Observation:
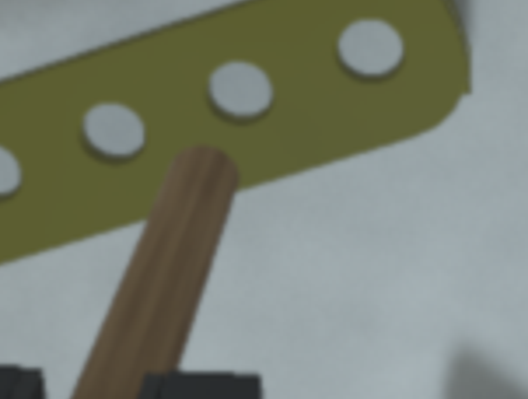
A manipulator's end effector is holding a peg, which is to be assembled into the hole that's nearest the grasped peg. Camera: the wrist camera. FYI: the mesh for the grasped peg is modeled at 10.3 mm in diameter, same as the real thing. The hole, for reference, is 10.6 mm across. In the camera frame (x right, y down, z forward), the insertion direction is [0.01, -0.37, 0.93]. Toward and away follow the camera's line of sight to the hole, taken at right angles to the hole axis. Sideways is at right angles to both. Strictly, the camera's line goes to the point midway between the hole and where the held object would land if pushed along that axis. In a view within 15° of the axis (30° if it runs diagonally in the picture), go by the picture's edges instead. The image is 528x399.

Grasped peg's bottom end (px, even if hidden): (204,175)
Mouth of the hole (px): (239,93)
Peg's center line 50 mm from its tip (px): (122,392)
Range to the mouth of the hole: 22.3 cm
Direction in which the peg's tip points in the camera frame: [0.01, -0.37, 0.93]
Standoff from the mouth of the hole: 30.4 mm
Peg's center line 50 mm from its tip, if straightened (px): (122,392)
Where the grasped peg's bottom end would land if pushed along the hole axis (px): (237,87)

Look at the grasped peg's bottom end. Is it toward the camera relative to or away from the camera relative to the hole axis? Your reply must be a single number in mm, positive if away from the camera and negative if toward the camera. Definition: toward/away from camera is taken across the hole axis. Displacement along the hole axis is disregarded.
-1.0
